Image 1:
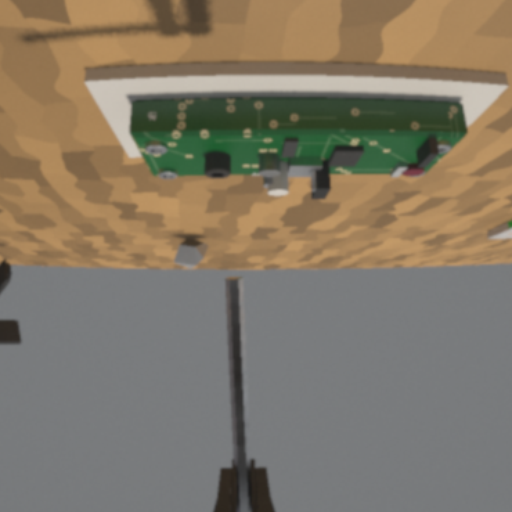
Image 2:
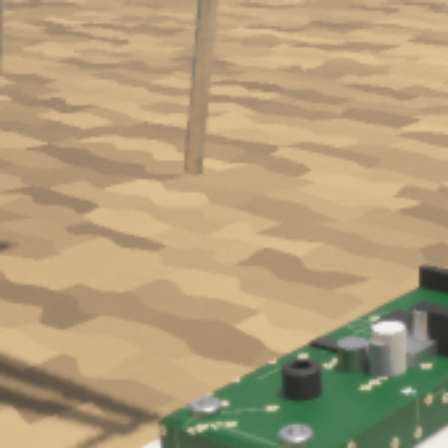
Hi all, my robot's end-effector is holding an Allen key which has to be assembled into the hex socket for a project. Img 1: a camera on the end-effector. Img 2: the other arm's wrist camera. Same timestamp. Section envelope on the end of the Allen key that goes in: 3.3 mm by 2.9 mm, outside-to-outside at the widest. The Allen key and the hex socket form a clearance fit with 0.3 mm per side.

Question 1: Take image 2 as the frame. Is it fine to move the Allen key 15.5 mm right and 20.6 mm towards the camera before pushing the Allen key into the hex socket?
Not yet. Tilt the Allen key's rear end 9 degrees left and 7 degrees away from the camera, pivoting on its tip. Then make that move, and push it straight in.
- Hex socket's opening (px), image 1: (217, 175)
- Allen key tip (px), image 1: (234, 277)
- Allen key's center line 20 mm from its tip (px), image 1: (238, 382)
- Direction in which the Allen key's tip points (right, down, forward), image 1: [-0.04, -1.00, 0.05]
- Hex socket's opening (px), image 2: (300, 365)
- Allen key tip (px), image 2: (192, 172)
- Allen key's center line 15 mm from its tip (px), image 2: (200, 89)
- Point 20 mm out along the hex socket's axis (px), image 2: (293, 249)
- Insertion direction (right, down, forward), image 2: [0.05, 0.95, 0.32]
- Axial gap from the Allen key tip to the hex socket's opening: 28.2 mm
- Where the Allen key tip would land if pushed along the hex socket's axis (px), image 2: (206, 326)
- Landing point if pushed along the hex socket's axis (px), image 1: (232, 133)
